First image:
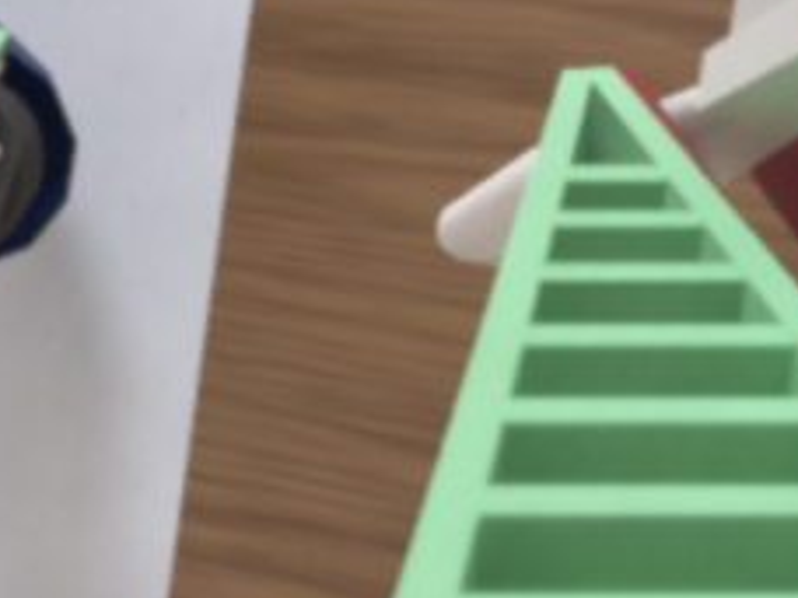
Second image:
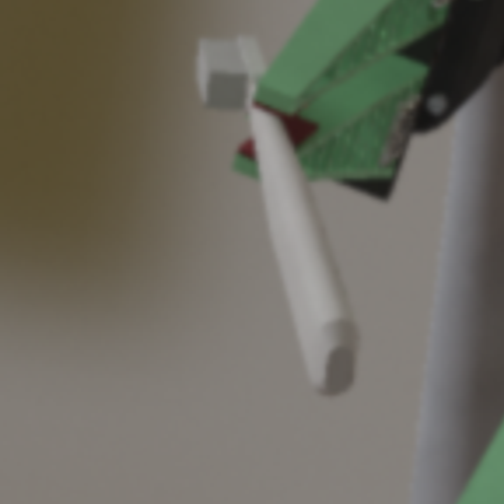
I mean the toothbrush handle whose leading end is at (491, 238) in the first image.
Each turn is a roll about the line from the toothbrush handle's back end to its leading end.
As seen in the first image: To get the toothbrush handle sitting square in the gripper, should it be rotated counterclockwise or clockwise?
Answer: counterclockwise

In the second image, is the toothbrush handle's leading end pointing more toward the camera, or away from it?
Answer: toward

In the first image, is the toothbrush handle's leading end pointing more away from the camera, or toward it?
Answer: away

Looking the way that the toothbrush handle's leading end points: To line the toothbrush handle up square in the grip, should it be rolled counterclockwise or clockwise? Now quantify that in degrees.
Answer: counterclockwise, 10 degrees
